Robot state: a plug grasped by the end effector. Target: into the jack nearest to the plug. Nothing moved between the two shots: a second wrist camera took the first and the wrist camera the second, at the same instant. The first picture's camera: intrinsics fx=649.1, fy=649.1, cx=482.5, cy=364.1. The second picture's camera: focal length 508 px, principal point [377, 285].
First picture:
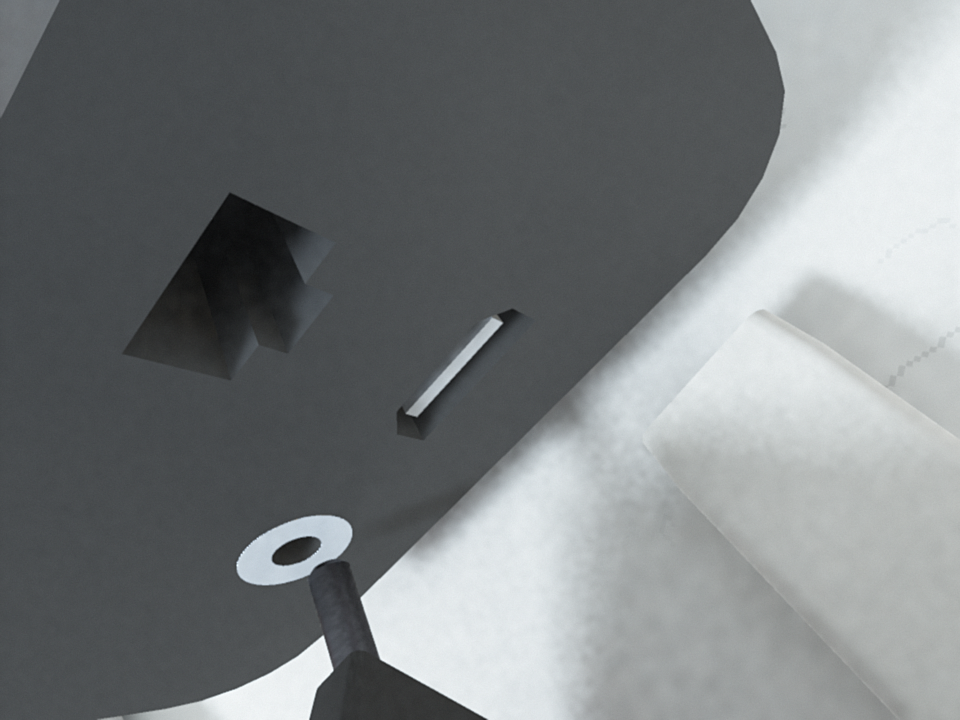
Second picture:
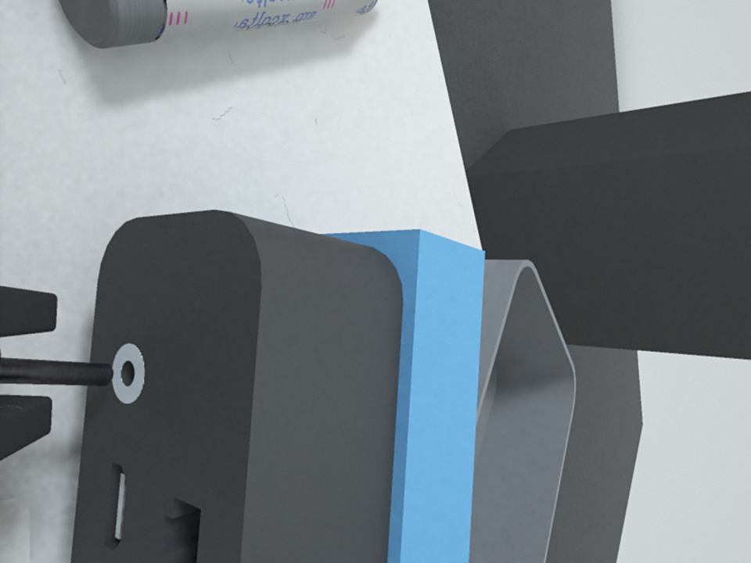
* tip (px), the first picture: [327, 566]
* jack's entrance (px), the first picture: [296, 550]
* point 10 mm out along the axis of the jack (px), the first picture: [328, 652]
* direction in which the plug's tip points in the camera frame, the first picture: [-0.40, -0.75, 0.52]
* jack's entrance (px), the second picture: [127, 373]
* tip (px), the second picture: [109, 374]
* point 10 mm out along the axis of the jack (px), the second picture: [68, 377]
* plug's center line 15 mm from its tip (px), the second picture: [12, 370]
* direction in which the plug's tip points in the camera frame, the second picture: [0.60, 0.18, 0.78]
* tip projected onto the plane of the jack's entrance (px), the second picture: [120, 374]
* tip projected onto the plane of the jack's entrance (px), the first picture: [321, 548]

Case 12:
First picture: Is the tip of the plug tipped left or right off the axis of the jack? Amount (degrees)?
right, 1.8°

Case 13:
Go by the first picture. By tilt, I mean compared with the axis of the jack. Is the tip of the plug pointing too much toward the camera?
Yes

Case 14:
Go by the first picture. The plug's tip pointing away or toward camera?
toward

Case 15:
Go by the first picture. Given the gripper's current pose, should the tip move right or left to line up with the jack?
left

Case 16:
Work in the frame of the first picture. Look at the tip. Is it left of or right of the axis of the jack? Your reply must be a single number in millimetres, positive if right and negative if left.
2.1

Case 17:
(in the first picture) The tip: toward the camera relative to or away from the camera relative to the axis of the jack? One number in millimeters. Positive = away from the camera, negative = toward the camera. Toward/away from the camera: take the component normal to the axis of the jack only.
1.4

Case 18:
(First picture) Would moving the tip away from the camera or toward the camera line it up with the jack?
toward
